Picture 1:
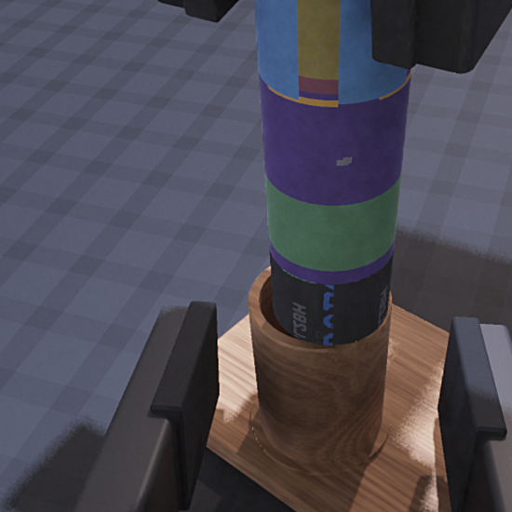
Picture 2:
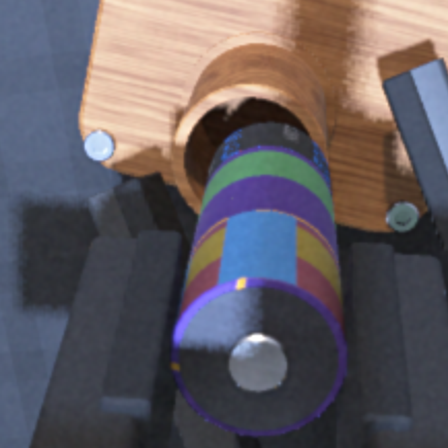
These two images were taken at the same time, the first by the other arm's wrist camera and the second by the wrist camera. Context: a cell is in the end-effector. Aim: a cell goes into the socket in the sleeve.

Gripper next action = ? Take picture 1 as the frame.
Move the cell 2.0 mm to the left and 4.1 mm further from the camera. Then push it straight in.
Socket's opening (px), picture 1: (319, 297)
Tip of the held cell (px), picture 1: (330, 304)
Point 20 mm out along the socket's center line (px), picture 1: (318, 211)
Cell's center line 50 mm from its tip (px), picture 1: (335, 36)
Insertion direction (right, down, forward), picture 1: [0.03, 0.69, 0.73]
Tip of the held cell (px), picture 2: (269, 181)
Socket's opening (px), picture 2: (249, 161)
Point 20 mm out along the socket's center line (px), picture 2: (243, 197)
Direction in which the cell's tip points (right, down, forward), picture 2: [0.07, -0.38, 0.92]
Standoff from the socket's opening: 2.1 mm
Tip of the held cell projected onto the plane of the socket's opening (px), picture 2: (269, 177)
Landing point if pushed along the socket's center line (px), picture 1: (330, 312)
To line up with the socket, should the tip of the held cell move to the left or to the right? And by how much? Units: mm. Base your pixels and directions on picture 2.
Left, 3.9 mm
